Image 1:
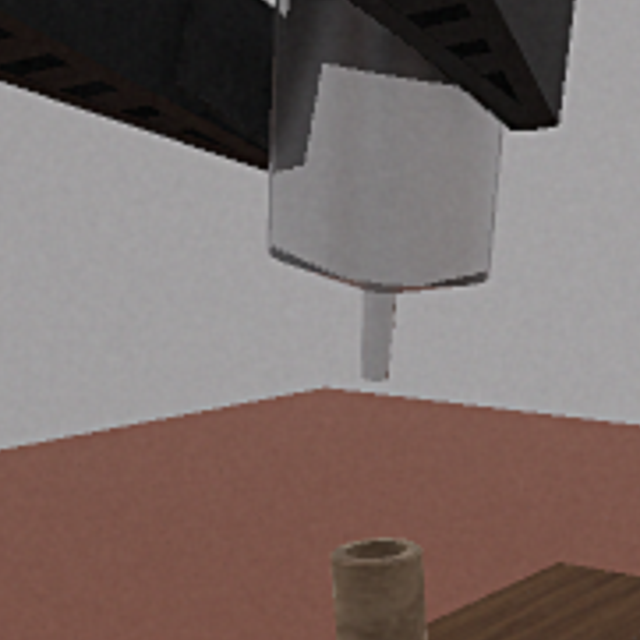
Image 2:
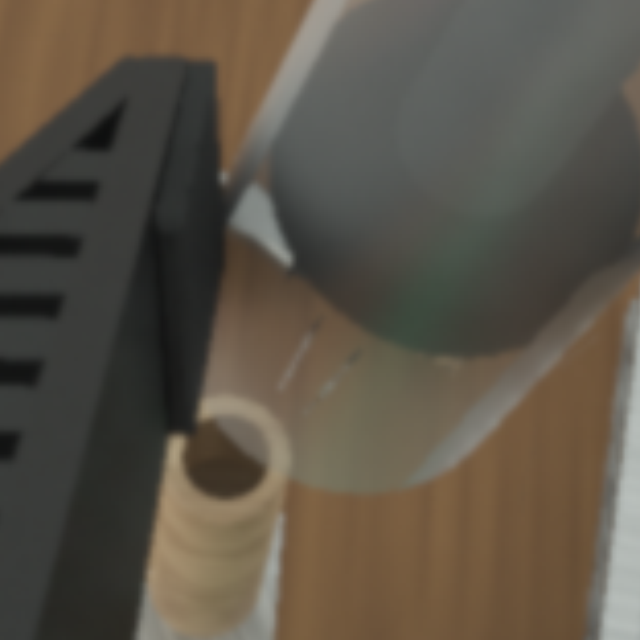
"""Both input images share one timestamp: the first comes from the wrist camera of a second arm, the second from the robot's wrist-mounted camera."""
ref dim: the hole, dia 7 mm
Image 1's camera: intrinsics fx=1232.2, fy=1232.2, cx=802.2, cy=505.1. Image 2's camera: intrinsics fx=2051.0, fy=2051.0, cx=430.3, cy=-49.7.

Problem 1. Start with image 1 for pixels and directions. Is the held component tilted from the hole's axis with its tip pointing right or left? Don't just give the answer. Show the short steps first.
Tip at (374, 377)
30 mm back along its center line: (392, 92)
If it were straight, that would be at (355, 88)
The difference has a component of 36.2 px right
At about 10.36 px/mm, that's 36.2 / 10.36 = 3.5 mm
Its back end leans asin(3.5 / 30) = 7° that way, so its tip points left
=> Left

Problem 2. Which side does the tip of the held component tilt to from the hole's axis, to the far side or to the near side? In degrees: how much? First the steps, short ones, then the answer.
If it were straight, the held component would be seen about 81° from end-on
It's seen about 74° from end-on
Its back end leans 81 - 74 = 7° to the near side, so its tip points to the far side
=> 7° to the far side

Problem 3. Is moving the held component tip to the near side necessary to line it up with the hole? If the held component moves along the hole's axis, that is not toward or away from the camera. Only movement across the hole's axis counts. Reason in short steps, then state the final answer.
Image 1: tip at (374, 377), hole at (376, 549)
Image 2: tip at (299, 393), hole at (226, 456)
Let g be the gap along the axis, d the offset away from image 1's camera, and s the offset to the right in image 1
s ≈ 1.0 mm
In image 1 it looks 18.8 mm out along the axis: 0.96 g + 0.29 d = 18.8
In image 2 it looks 4.2 mm across the axis (right is positive): -0.72 d + 0.7 s = 4.2
Solving: g = 21.1 mm, d = -4.9 mm
=> No
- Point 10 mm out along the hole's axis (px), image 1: (370, 466)
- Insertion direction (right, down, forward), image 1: [-0.03, 0.97, 0.26]
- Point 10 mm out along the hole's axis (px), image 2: (234, 407)
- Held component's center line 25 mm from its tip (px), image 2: (404, 242)
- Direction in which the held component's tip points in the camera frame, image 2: [-0.30, 0.53, 0.79]
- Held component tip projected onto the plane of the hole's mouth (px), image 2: (274, 498)
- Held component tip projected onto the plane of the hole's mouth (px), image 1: (386, 561)

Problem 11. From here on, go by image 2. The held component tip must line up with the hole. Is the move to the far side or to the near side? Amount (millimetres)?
2.6 mm to the far side
